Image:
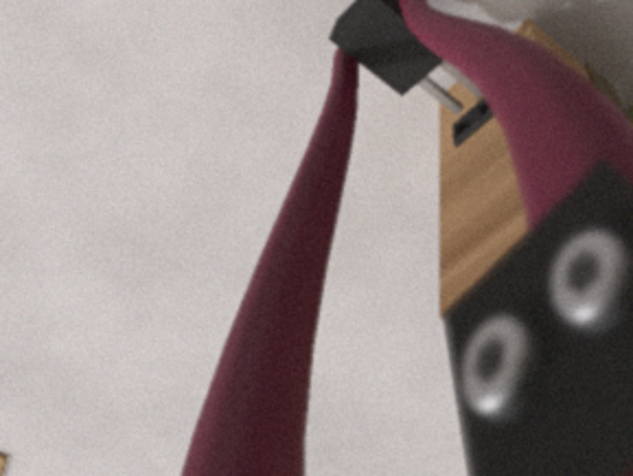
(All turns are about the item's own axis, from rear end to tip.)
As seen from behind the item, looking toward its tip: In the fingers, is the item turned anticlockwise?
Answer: no
